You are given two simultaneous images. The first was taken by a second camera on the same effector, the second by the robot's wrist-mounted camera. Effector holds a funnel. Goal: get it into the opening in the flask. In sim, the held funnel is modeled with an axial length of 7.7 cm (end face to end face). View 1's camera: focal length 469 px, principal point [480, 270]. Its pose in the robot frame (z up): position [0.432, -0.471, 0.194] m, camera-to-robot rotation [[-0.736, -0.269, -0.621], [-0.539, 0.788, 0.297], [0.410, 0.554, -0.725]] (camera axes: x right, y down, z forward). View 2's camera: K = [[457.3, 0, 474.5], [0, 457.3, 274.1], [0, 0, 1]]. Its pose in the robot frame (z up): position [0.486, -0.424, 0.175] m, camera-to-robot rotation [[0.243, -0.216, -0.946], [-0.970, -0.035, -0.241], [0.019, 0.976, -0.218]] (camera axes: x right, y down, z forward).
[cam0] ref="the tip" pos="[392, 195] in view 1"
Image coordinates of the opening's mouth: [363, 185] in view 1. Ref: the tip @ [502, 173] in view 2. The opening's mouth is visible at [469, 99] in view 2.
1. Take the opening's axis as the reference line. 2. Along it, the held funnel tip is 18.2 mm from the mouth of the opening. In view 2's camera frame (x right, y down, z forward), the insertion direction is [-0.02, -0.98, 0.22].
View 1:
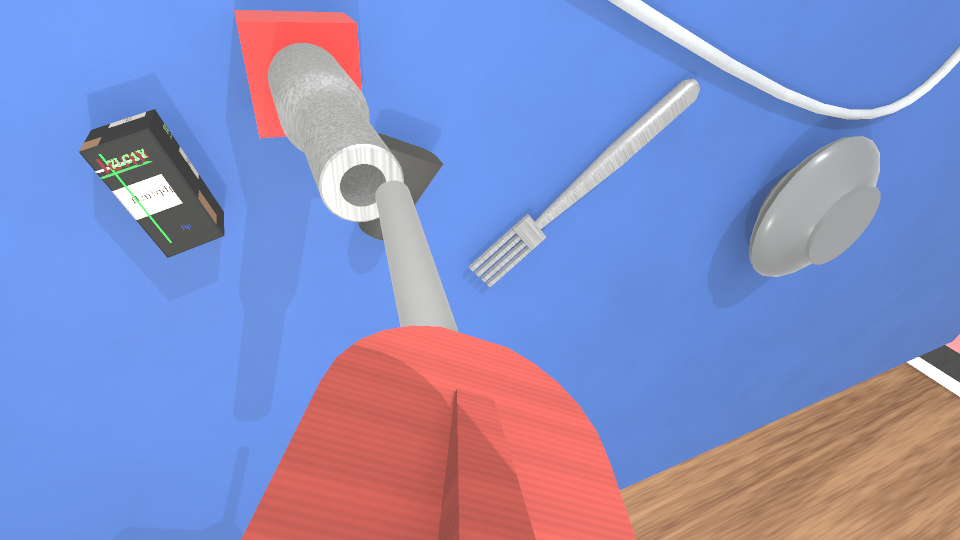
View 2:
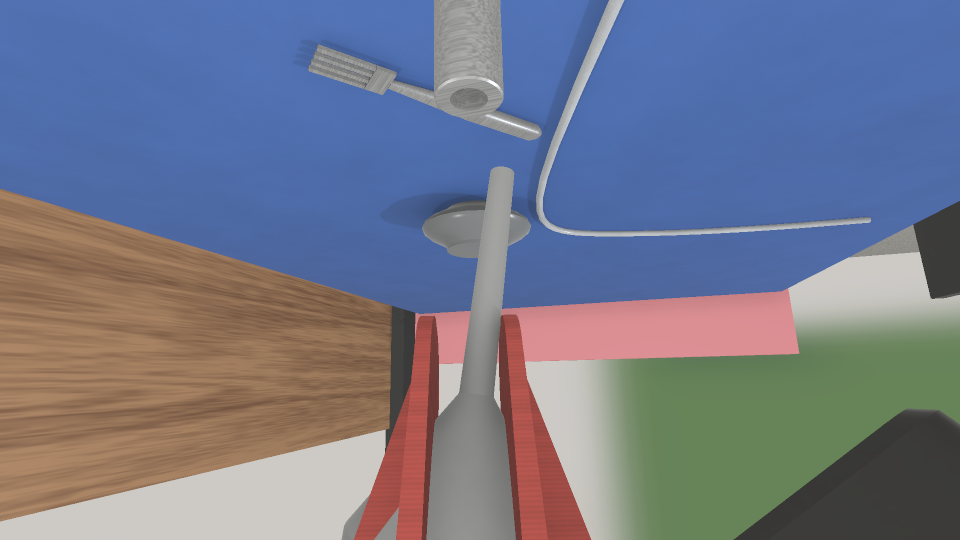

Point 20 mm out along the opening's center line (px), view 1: [394, 242]
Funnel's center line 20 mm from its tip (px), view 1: [418, 290]
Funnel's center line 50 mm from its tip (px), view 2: [472, 423]
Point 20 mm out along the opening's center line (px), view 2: [470, 184]
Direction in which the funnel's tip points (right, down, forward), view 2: [0.12, -0.94, 0.31]
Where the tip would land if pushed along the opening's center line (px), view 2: [499, 94]
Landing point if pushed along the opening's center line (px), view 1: [363, 149]
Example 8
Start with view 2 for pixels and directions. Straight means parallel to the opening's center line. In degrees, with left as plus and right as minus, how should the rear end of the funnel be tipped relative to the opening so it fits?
-8°
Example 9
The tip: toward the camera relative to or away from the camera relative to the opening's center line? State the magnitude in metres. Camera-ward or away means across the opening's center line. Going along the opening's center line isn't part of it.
Toward, 0.001 m
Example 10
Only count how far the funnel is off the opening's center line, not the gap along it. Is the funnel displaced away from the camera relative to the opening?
No
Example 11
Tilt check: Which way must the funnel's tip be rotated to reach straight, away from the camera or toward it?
The tip must be rotated 6° toward the camera.
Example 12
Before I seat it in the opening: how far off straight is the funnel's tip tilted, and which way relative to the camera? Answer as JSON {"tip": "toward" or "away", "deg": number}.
{"tip": "away", "deg": 6}
